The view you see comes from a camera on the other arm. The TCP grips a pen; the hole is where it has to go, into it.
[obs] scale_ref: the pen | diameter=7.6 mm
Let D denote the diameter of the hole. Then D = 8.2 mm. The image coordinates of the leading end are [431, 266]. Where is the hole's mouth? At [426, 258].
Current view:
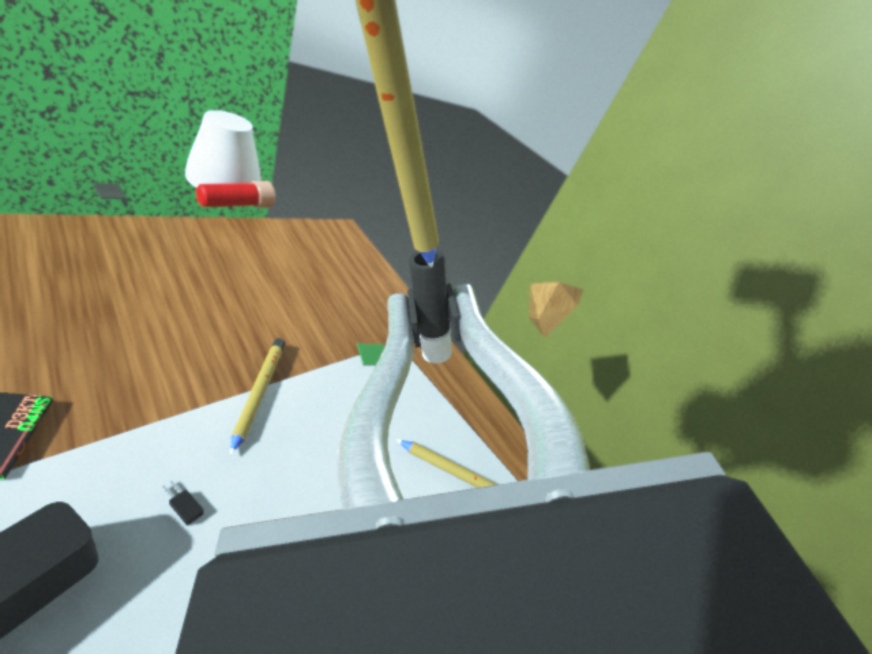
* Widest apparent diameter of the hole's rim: 25 px
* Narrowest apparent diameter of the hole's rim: 14 px
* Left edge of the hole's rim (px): [413, 259]
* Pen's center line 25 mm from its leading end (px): [417, 198]
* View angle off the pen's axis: 47°

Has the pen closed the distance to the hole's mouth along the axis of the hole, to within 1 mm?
Yes
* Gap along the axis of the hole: 0.2 mm
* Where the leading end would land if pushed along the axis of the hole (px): [431, 266]

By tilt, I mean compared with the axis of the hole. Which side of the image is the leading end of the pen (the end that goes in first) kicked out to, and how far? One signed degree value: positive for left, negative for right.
-4°

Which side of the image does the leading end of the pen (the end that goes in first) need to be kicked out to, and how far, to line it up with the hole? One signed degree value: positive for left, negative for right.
4°

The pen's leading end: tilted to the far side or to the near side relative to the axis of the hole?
Far side

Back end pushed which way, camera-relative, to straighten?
Away from the camera.

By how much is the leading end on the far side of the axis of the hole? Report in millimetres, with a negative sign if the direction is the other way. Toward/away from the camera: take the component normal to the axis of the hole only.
-4.9

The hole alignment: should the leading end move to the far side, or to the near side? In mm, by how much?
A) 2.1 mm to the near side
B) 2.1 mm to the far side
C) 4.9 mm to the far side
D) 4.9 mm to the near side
C
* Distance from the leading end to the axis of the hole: 5.0 mm
